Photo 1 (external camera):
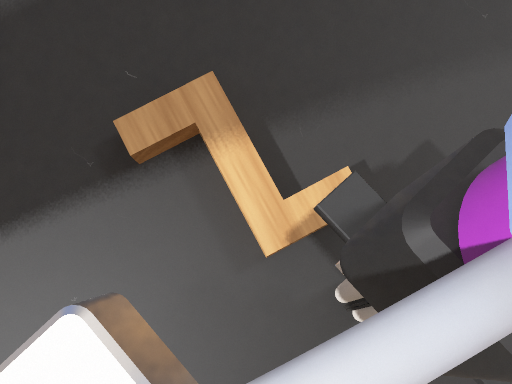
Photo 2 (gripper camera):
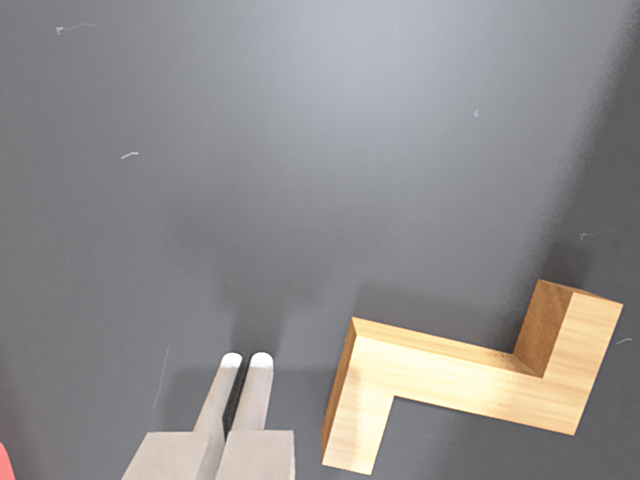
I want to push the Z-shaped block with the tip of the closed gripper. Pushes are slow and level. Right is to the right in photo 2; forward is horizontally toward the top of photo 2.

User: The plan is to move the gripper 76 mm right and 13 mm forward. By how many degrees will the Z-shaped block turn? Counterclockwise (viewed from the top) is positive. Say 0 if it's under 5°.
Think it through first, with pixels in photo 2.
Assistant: The push goes from (248, 365) to (433, 334).
In photo 2, it goes mostly right.
The center of mass is at (457, 373). Projected to the push's height, it's at (454, 369).
The push's line passes above the center of mass.
Pushing right, above the center of mass, turns it clockwise.
Answer: -10

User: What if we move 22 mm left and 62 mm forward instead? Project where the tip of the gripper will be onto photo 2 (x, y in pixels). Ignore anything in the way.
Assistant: (186, 215)
